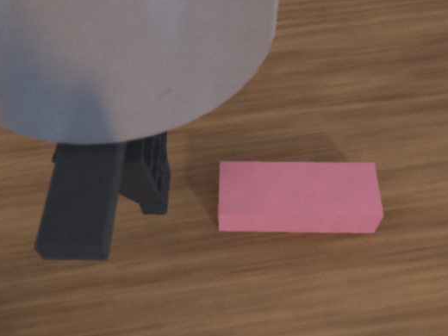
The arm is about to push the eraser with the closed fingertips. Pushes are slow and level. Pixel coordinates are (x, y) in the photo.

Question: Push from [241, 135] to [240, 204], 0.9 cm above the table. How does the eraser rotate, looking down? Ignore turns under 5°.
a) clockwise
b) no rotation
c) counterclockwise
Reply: c
